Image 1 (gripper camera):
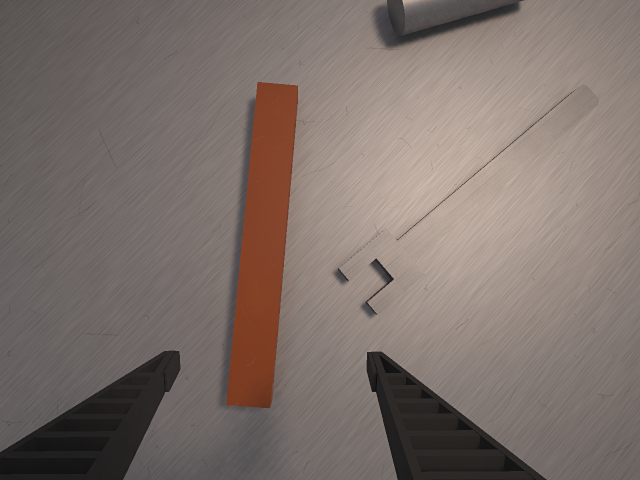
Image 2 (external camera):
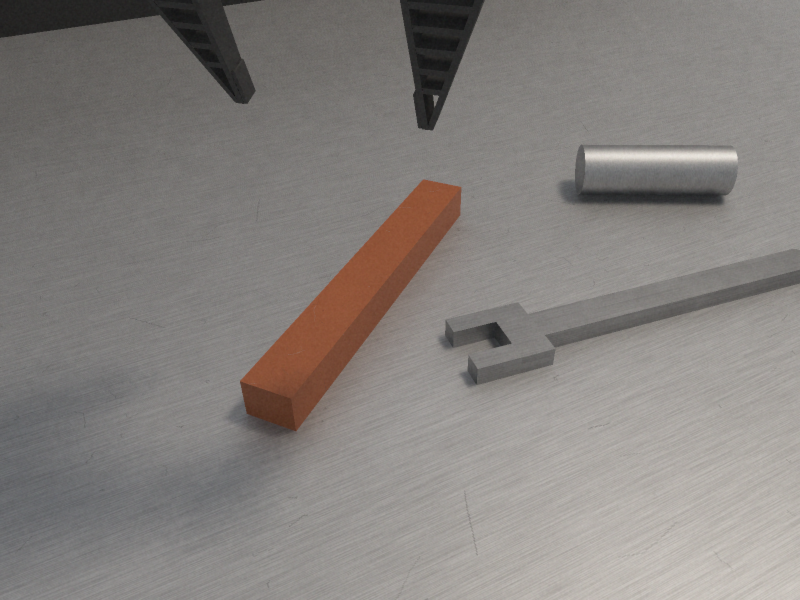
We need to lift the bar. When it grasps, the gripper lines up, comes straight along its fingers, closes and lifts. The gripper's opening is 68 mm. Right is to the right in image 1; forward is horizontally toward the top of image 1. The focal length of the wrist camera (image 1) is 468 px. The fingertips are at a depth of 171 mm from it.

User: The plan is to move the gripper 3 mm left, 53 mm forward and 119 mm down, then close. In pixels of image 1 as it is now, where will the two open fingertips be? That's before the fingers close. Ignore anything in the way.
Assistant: (227, 247) and (336, 248)

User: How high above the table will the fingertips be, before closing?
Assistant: 12 mm

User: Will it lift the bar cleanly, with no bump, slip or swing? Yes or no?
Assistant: Yes

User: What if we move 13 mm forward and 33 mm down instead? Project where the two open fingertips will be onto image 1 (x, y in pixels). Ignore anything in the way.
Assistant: (200, 319) and (356, 320)

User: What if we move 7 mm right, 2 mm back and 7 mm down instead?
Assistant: (202, 362) and (381, 362)
